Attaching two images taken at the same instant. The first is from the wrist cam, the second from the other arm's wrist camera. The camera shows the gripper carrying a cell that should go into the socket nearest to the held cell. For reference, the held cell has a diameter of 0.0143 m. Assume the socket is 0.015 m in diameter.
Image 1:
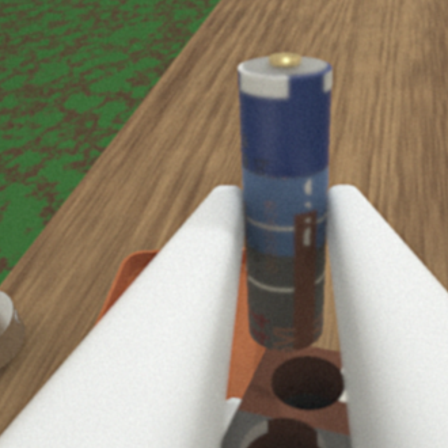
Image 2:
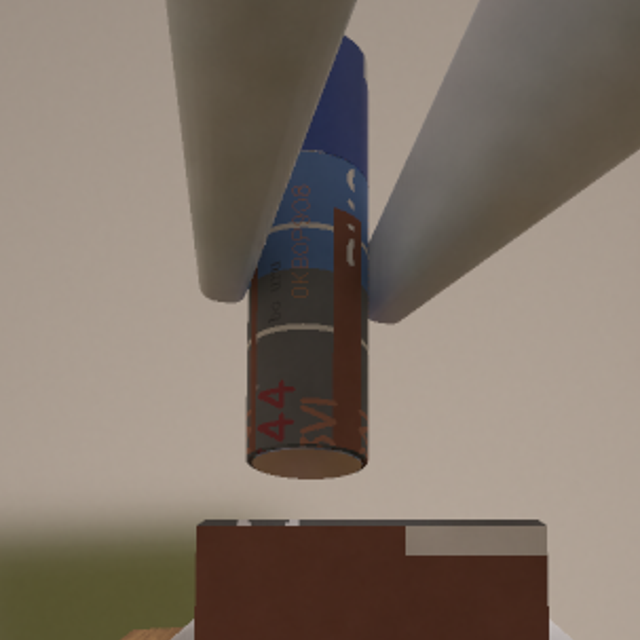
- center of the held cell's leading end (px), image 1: [285, 327]
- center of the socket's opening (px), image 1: [308, 381]
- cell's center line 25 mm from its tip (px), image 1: [285, 211]
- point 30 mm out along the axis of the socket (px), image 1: [310, 252]
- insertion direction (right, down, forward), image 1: [0.00, 0.90, 0.44]
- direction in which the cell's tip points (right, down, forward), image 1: [0.00, 0.90, 0.44]
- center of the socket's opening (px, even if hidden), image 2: [345, 572]
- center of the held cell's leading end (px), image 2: [307, 465]
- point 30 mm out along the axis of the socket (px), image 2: [345, 324]
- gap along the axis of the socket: 12.7 mm
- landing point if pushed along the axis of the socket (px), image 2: [306, 572]
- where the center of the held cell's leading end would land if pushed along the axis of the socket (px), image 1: [286, 378]
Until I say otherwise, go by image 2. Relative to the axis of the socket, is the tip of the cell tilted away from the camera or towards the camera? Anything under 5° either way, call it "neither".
neither
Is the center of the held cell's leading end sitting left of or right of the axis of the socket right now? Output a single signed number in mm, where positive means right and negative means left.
-4.5
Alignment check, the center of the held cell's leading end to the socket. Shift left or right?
right
